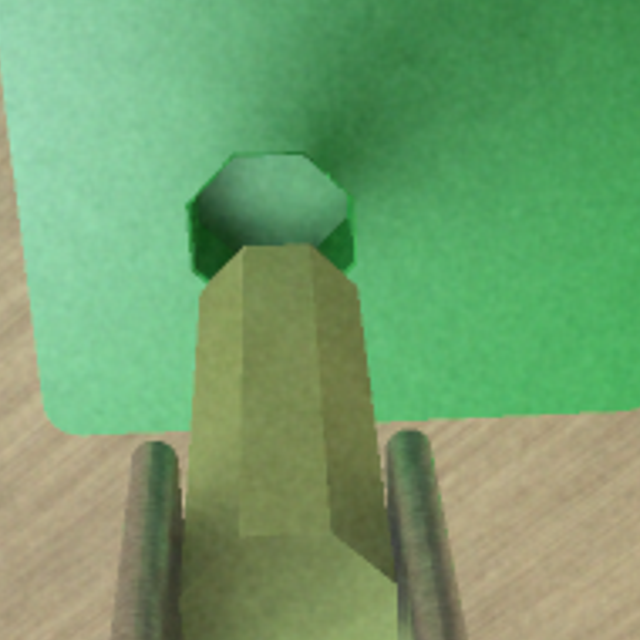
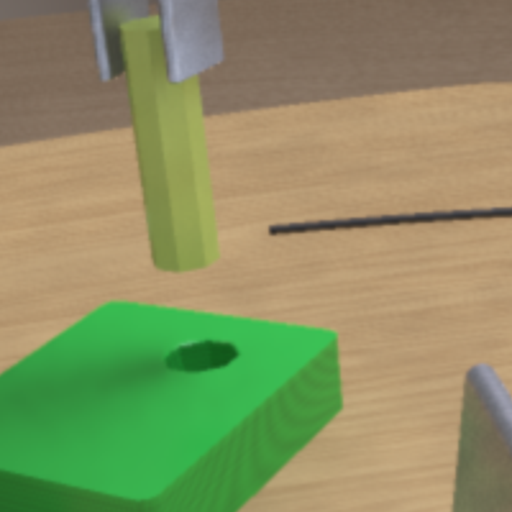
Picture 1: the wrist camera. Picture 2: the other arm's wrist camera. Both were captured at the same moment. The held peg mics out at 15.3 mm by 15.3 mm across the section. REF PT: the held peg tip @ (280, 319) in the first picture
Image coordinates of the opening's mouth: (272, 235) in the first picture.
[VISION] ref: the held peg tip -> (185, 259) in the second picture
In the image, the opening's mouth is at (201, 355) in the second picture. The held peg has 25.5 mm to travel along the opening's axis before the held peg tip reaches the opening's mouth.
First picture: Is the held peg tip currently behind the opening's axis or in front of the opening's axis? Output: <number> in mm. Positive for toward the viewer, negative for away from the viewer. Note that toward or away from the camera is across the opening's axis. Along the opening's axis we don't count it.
0.5
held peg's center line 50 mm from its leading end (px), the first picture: (288, 573)
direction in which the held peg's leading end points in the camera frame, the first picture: [-0.09, -0.50, 0.86]
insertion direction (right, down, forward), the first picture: [-0.09, -0.50, 0.86]
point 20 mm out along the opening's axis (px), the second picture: (191, 280)
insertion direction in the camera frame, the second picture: [0.12, 0.86, 0.50]
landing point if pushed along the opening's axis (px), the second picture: (198, 355)
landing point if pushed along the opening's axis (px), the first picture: (277, 230)
